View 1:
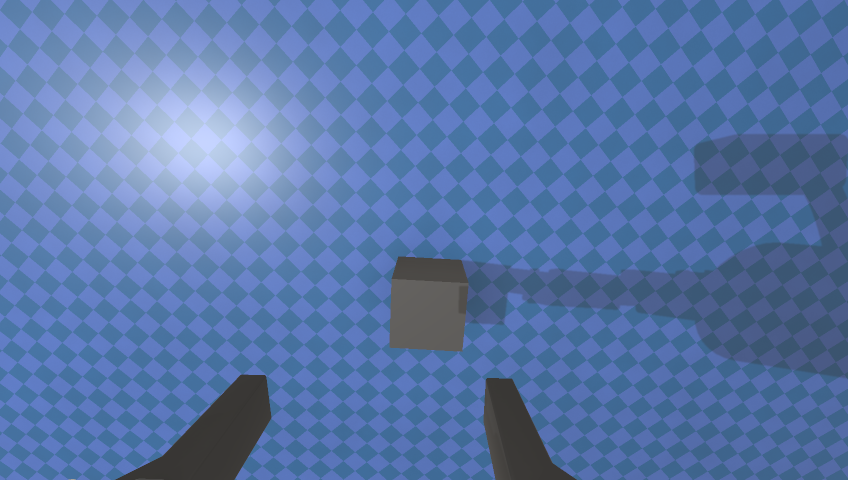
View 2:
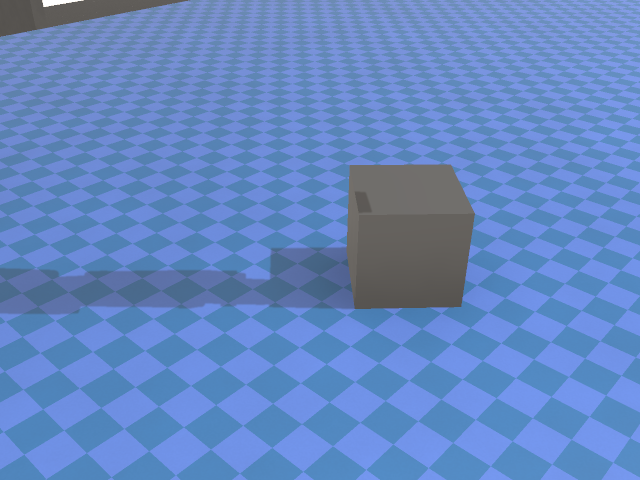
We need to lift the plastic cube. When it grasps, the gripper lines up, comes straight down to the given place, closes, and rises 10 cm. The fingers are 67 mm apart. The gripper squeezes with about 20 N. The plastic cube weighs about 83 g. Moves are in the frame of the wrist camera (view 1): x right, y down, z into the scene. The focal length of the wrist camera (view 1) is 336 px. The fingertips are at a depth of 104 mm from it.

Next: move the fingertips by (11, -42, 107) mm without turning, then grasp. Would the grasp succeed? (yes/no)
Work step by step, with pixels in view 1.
Open fingertips: (365, 251) and (471, 252)
Their height above the table: 27 mm
Way in: clear.
Between the pads: nothing. They close 3 mm to the side of it.
Answer: no
